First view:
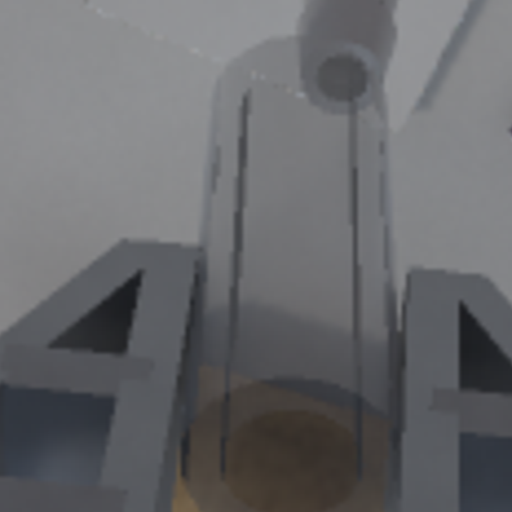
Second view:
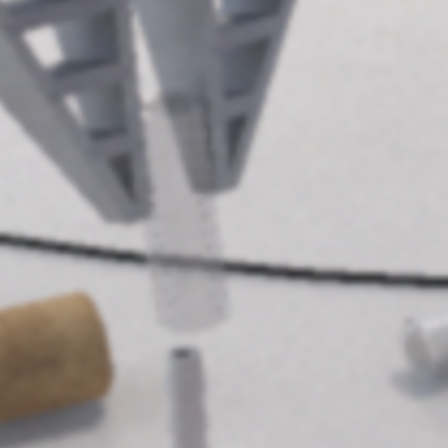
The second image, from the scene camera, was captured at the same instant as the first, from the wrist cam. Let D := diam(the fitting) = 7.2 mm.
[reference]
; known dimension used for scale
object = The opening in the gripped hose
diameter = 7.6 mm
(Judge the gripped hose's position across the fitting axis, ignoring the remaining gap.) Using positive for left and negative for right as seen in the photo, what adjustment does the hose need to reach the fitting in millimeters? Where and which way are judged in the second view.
+2.2 mm
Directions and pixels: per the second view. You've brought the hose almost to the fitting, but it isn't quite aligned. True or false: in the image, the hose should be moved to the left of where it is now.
True
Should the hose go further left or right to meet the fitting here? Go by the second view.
left
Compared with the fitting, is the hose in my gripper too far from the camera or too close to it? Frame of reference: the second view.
It's too far from the camera.
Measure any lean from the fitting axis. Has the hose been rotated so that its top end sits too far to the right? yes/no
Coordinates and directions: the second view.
no
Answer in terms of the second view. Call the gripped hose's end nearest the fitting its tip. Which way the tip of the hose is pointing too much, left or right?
It points too much to the right.
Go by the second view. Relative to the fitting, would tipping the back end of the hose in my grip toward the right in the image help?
Yes
